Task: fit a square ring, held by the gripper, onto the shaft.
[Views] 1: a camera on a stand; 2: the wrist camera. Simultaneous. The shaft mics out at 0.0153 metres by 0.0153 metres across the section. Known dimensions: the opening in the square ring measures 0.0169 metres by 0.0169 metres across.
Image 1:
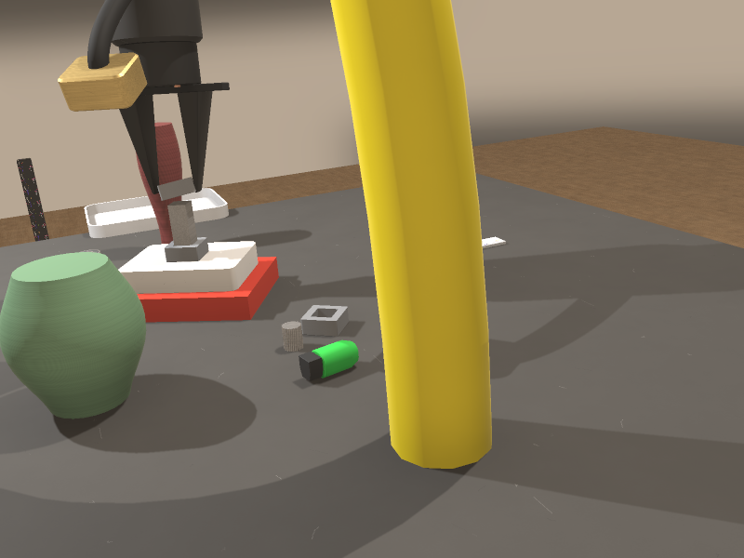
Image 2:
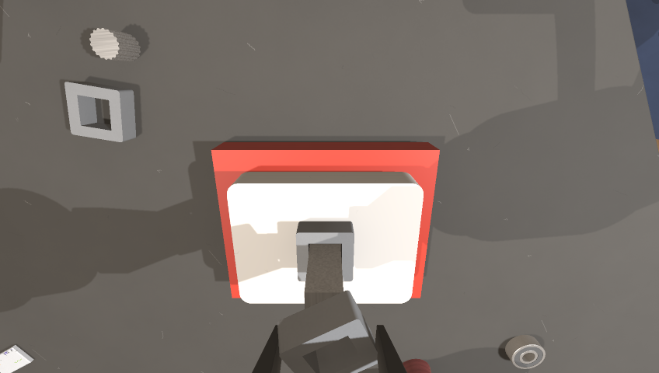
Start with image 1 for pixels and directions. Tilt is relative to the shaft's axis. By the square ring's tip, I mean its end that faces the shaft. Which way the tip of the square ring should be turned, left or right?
It should be turned to the left.
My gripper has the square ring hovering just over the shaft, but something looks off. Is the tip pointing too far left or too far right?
Too far right.
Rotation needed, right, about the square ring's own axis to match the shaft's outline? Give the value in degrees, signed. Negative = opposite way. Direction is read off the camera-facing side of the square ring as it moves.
-22
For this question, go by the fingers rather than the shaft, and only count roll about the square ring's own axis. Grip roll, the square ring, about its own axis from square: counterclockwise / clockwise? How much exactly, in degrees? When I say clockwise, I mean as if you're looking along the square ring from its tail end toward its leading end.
Counterclockwise, 22 deg
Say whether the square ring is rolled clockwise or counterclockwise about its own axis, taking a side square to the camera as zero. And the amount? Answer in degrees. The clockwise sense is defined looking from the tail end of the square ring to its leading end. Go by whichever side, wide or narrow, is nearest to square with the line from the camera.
Clockwise, 1 deg
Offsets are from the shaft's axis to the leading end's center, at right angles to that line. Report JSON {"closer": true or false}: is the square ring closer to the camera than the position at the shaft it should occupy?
{"closer": false}
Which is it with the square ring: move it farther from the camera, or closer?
Move it closer to the camera, 4.6 mm.
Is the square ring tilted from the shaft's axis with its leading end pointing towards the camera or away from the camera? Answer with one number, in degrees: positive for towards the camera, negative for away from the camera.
12
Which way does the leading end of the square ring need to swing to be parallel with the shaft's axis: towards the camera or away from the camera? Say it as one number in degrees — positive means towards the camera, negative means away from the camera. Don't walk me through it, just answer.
-12
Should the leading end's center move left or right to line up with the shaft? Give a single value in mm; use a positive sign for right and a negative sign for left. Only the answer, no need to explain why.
-0.7
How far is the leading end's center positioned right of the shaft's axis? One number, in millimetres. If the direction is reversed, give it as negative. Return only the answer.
0.7
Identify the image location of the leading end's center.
(179, 196)
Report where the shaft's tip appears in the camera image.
(179, 203)
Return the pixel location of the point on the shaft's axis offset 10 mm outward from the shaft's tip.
(177, 191)
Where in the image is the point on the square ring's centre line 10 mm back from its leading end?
(175, 184)
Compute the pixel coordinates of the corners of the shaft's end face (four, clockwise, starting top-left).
(167, 205), (174, 201), (191, 200), (185, 204)
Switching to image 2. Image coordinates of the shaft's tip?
(324, 308)
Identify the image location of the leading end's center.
(326, 326)
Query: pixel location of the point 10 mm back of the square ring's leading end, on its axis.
(332, 351)
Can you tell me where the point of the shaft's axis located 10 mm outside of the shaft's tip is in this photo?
(323, 328)
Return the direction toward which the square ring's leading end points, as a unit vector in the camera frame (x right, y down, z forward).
[-0.21, -0.46, 0.86]
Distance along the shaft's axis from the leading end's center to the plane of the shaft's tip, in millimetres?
4.9 mm
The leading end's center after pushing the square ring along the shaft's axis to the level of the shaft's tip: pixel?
(326, 317)
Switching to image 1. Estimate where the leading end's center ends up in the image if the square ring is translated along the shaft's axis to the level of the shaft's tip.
(180, 201)
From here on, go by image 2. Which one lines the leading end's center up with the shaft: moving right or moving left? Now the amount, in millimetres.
Left, 1.2 mm
